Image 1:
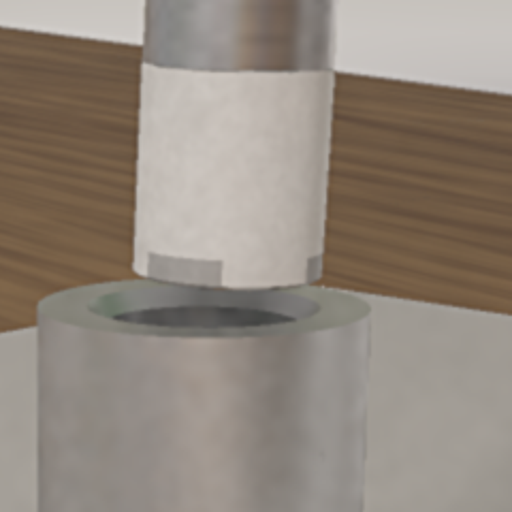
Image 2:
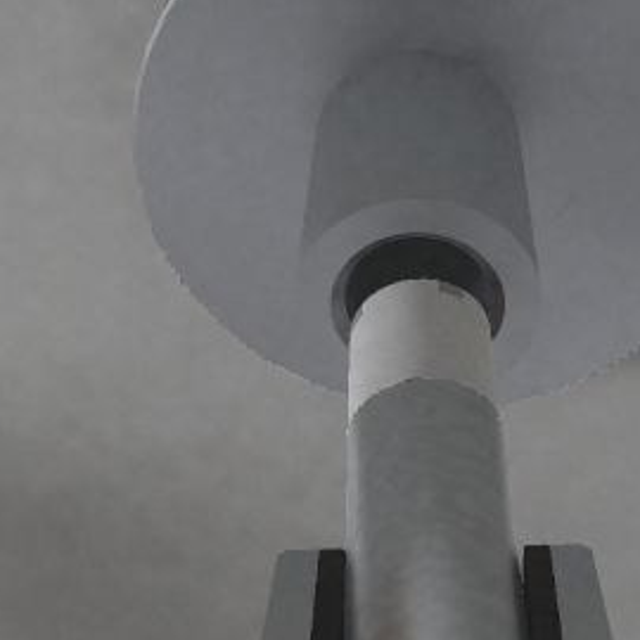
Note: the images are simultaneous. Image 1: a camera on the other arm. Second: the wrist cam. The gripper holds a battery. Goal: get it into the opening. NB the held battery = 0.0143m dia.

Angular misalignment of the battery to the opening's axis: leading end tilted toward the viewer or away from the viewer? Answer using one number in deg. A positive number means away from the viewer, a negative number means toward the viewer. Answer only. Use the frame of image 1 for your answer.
-1
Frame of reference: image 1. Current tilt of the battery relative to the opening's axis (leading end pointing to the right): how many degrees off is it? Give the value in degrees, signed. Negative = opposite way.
-2
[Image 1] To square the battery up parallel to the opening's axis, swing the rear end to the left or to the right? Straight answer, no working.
Left
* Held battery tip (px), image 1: (226, 277)
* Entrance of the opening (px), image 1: (203, 305)
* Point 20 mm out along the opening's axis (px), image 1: (208, 39)
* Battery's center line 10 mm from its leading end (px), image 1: (233, 144)
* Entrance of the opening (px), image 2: (417, 307)
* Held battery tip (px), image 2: (420, 334)
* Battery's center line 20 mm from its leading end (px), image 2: (427, 469)
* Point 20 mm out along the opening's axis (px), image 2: (418, 433)
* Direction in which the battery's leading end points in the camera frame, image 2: [-0.04, -0.57, 0.82]
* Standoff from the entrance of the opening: 2.3 mm
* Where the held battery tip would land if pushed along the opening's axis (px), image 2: (420, 321)
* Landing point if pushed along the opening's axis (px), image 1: (226, 307)
